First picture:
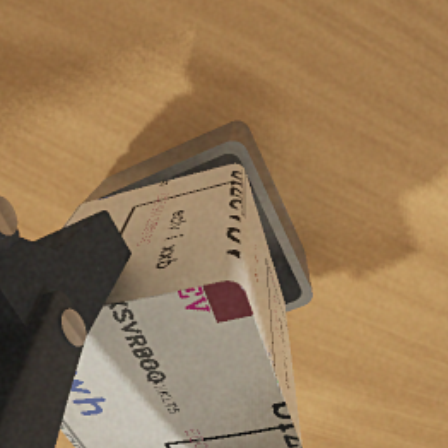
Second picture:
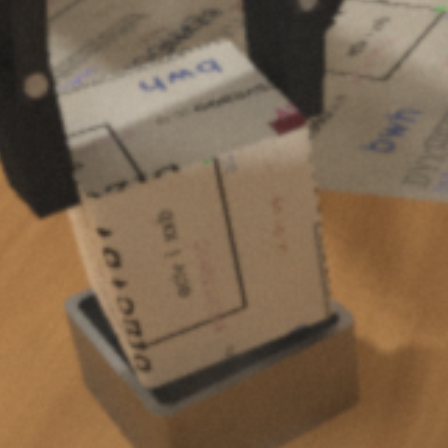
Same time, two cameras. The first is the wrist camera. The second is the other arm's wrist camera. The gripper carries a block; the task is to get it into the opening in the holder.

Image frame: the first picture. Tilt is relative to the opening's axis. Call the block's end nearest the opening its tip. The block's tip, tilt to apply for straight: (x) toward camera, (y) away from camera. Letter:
y
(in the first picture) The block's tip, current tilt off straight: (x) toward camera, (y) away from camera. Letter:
x
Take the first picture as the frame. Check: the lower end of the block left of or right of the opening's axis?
Left
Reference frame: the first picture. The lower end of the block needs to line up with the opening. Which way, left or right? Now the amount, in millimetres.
Right, 2.6 mm
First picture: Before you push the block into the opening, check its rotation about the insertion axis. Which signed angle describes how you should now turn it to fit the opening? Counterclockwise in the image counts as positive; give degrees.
+9°
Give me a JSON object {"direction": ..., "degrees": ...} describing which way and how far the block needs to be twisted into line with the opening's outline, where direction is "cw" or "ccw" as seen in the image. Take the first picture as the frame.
{"direction": "ccw", "degrees": 9}
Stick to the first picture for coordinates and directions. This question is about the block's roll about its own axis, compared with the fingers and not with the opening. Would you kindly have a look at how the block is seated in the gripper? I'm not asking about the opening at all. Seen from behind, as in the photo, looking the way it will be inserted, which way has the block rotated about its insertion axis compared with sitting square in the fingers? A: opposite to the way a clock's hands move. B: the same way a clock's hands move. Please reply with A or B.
B
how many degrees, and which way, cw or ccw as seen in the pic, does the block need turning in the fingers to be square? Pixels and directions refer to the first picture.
9° ccw
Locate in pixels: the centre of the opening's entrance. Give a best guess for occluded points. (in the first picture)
(193, 259)
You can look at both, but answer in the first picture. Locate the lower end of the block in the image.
(182, 261)
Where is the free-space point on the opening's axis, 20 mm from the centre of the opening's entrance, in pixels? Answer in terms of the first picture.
(182, 298)
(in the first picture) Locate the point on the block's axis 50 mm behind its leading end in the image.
(154, 396)
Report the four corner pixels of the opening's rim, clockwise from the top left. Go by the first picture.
(80, 217), (235, 149), (305, 297), (161, 346)
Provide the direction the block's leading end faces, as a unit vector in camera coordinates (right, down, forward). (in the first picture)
[-0.03, -0.36, 0.93]
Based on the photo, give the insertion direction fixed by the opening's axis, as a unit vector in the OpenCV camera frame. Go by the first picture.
[-0.01, -0.31, 0.95]
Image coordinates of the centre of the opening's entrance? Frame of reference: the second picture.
(206, 311)
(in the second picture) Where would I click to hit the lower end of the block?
(207, 295)
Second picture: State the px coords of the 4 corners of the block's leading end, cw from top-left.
(86, 277), (258, 214), (337, 314), (145, 391)
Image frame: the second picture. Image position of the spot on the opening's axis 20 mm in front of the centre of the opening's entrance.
(194, 244)
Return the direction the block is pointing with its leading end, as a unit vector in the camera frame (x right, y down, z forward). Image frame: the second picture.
[0.10, 0.78, 0.61]
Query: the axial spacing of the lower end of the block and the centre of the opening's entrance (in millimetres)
2.9 mm
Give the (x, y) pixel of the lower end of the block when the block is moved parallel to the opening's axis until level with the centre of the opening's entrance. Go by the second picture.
(208, 304)
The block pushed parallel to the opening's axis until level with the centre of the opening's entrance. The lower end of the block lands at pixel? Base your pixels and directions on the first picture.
(184, 256)
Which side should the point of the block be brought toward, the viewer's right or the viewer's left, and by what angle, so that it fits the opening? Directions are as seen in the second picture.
The viewer's left, 3°
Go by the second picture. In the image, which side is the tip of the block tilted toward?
Right
